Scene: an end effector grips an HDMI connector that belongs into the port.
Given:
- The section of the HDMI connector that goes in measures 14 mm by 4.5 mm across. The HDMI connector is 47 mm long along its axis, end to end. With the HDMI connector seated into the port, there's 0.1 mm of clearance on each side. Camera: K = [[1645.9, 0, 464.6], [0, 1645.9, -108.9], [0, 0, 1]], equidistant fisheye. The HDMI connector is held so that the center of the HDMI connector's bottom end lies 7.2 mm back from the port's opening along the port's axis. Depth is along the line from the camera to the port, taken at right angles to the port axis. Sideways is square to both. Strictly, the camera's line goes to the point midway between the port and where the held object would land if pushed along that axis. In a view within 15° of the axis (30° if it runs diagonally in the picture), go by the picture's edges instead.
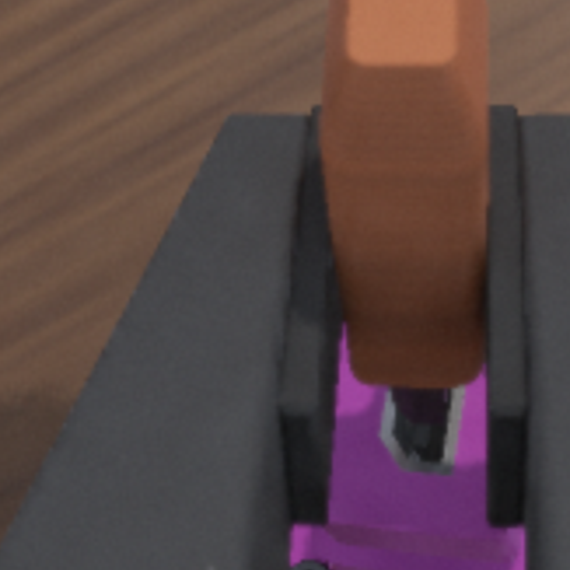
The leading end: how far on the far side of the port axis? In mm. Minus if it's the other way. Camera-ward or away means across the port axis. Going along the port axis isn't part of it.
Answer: 0.3
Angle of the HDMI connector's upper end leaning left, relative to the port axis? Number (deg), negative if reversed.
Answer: -11
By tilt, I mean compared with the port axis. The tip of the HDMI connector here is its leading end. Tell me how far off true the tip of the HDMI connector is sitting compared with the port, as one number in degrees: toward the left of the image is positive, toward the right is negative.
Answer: 11°
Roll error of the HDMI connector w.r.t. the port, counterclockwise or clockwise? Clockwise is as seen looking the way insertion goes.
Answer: Counterclockwise
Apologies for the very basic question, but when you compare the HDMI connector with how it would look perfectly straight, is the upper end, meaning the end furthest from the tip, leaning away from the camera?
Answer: Yes
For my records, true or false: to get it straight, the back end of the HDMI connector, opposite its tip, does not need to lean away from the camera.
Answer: True
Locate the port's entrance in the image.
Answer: [427, 383]
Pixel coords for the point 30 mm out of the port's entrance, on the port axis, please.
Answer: [361, 256]
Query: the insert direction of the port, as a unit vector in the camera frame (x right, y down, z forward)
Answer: [0.14, 0.57, 0.81]
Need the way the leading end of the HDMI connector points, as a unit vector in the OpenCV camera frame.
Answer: [0.00, 0.68, 0.73]
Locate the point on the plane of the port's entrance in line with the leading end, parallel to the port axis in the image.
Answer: [433, 376]
